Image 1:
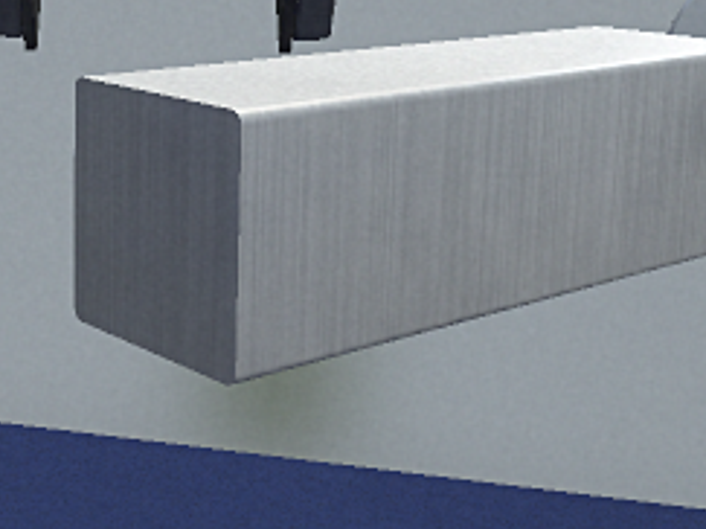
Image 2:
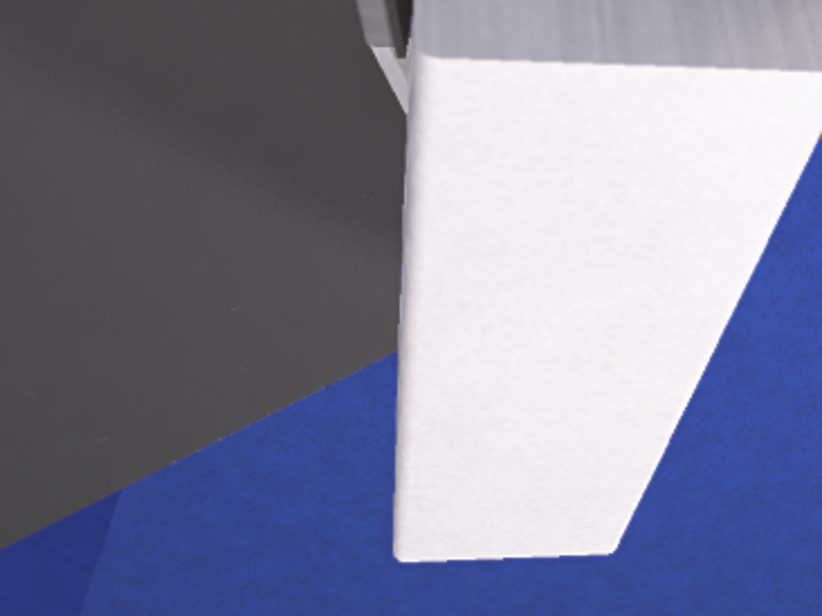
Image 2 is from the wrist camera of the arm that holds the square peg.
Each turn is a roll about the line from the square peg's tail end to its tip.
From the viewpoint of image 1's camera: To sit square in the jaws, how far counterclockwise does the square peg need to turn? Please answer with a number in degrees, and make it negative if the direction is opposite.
5.9
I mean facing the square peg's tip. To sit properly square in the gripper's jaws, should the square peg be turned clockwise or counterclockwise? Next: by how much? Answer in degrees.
counterclockwise, 5.9°
